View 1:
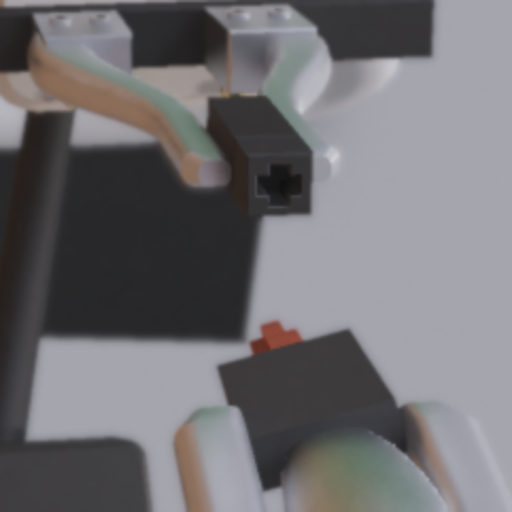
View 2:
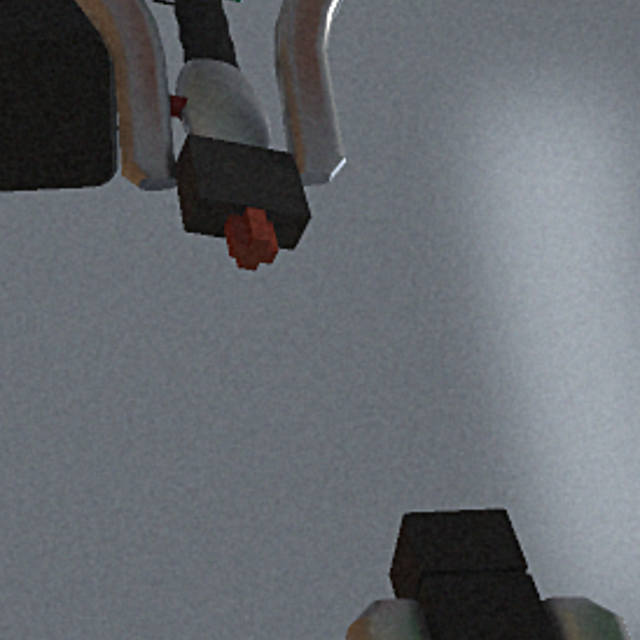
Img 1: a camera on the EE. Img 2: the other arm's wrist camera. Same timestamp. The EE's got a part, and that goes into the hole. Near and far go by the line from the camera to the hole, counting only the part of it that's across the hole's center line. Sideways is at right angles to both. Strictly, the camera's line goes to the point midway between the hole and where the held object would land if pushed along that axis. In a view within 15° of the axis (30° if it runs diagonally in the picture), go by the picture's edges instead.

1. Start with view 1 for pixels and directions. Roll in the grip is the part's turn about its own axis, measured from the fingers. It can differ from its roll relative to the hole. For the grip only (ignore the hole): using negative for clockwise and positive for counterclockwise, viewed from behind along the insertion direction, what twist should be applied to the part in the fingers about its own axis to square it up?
-16°
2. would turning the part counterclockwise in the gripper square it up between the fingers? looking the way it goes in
no
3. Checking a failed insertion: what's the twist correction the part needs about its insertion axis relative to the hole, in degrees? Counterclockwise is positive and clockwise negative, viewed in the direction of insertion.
-16°
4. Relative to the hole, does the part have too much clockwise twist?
No.
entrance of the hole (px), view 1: [279, 185]
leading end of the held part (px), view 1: [274, 342]
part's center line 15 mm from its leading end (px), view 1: [322, 433]
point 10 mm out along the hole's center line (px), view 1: [302, 218]
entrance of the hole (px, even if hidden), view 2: [445, 538]
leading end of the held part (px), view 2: [254, 254]
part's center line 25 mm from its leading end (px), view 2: [224, 119]
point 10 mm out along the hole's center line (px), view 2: [415, 449]
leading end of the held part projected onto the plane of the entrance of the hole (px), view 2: [323, 537]
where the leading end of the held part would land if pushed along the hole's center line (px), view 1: [196, 195]
